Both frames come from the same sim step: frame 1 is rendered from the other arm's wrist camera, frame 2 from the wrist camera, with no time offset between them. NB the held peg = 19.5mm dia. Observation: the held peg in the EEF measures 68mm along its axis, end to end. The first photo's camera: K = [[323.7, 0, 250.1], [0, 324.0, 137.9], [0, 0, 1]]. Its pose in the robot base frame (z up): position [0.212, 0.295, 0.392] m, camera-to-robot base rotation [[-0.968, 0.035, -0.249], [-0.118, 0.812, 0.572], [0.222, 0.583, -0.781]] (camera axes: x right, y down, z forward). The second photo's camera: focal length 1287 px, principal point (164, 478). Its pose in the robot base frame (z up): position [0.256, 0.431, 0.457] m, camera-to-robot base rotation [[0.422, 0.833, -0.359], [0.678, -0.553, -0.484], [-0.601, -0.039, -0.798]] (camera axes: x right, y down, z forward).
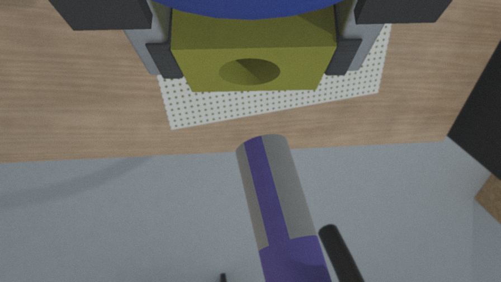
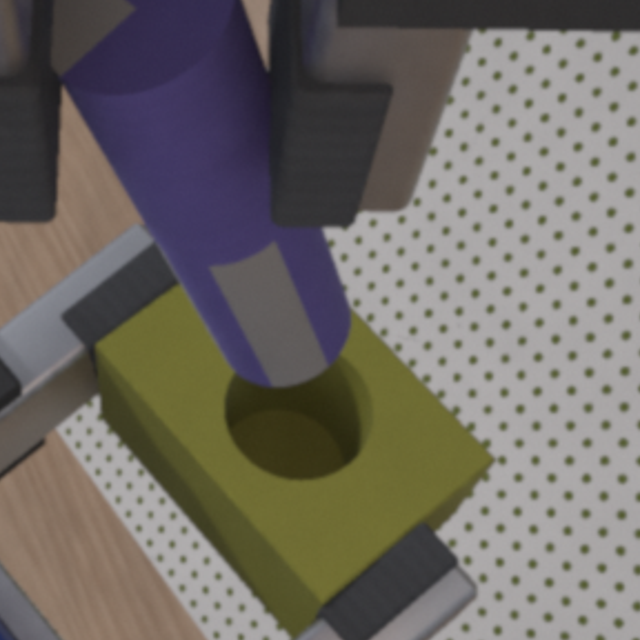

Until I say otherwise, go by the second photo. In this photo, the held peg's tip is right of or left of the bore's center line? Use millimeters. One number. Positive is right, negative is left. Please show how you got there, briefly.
Tip at (283, 324), bore at (298, 409)
Gap along the axis ≈ 31.7 mm
Pushed straight in, it lands at (263, 407)
Its miss has a component of 34.9 px left
Scale that way ≈ 6.03 px/mm
Offset = 34.9 / 6.03 = 5.8 mm
=> -5.8
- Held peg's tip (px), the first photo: (261, 147)
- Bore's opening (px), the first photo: (249, 73)
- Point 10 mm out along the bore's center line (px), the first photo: (249, 96)
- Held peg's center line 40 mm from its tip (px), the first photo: (292, 260)
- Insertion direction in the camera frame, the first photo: [-0.01, -0.97, 0.24]
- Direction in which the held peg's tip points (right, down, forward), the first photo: [-0.23, -0.87, 0.44]
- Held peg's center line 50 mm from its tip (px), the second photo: (188, 120)
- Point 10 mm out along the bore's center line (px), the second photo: (306, 386)
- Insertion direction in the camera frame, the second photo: [-0.02, 0.32, 0.95]
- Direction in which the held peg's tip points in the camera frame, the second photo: [0.29, 0.33, 0.90]
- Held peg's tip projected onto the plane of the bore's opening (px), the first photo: (259, 68)
